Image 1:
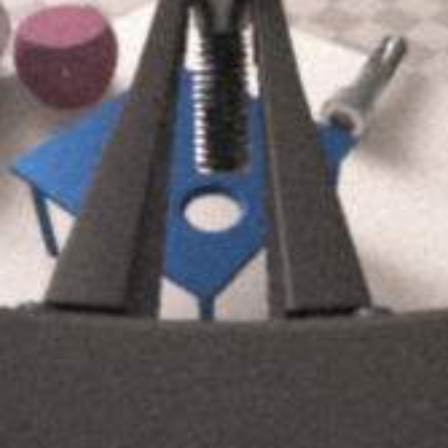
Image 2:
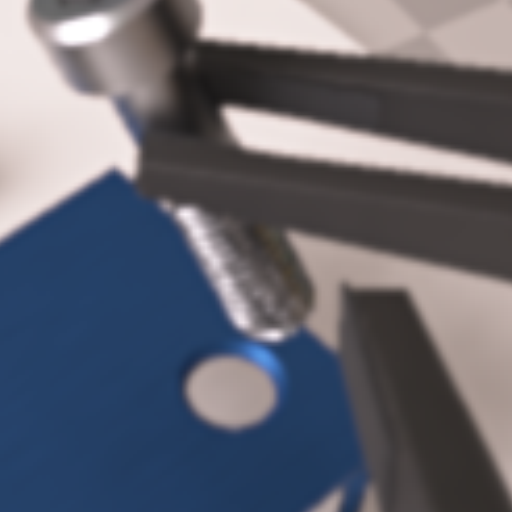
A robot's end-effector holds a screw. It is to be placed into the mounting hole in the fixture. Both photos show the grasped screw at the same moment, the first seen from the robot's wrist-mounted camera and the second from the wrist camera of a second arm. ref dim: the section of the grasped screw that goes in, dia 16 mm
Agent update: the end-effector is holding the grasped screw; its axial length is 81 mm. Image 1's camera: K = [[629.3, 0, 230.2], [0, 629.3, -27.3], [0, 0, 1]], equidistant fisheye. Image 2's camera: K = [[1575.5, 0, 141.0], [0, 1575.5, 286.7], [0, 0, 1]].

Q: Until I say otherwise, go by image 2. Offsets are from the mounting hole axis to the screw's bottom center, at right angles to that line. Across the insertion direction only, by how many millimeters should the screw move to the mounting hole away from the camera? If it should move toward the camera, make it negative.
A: -3.5 mm

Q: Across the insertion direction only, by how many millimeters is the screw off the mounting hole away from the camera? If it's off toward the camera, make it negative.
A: +3.5 mm

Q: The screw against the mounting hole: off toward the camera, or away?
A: away

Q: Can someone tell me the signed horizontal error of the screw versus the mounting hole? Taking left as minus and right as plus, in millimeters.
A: +6.0 mm

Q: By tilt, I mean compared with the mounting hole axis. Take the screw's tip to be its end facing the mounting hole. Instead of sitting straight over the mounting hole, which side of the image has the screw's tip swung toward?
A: Right
